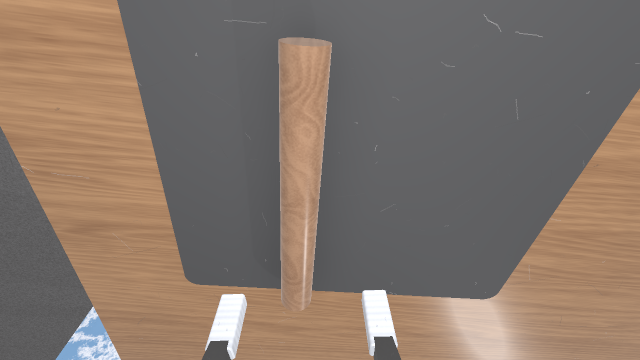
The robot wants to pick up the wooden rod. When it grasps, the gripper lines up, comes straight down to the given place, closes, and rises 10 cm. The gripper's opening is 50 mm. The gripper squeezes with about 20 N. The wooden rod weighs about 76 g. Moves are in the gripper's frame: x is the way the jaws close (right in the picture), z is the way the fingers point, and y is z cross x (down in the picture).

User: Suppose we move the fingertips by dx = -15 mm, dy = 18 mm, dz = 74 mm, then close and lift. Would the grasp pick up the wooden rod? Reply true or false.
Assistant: false

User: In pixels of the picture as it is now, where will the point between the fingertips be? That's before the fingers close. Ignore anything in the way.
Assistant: (288, 217)

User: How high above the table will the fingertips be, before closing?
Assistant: 27 mm

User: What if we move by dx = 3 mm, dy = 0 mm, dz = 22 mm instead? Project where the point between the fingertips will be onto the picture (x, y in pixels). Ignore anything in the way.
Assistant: (311, 258)

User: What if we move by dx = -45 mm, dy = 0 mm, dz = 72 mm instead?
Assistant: (237, 199)

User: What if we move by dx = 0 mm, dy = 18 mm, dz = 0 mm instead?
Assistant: (306, 320)
